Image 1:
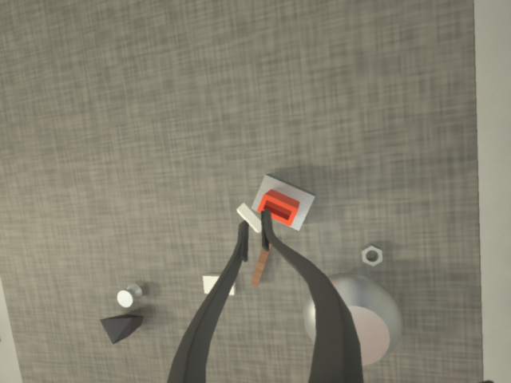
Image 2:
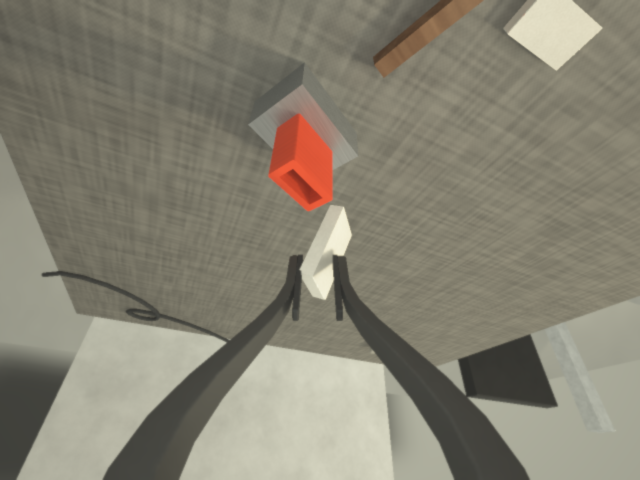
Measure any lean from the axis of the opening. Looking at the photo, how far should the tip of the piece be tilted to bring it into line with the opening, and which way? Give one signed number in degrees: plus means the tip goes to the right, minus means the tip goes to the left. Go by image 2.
-20°

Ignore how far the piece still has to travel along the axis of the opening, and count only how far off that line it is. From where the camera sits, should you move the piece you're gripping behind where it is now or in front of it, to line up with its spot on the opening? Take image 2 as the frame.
In front

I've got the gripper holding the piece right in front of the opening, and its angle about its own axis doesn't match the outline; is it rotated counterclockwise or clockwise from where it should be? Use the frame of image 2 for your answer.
It's rotated 22° clockwise from where it should be.

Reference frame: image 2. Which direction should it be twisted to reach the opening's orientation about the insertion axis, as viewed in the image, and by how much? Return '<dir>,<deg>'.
counterclockwise,22

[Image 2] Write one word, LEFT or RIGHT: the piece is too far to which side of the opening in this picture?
RIGHT

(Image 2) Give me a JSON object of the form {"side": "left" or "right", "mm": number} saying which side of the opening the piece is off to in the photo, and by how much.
{"side": "right", "mm": 17}

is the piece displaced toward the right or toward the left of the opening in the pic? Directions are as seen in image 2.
toward the right

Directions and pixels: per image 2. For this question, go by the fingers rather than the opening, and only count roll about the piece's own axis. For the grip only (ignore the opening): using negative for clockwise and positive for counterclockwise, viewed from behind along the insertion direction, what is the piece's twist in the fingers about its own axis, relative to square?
16°

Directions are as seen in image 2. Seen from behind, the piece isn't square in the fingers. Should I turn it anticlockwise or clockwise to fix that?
clockwise

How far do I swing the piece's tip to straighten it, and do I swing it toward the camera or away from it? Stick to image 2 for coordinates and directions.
6°, away from the camera

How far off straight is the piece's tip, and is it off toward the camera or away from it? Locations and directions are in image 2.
6°, toward the camera
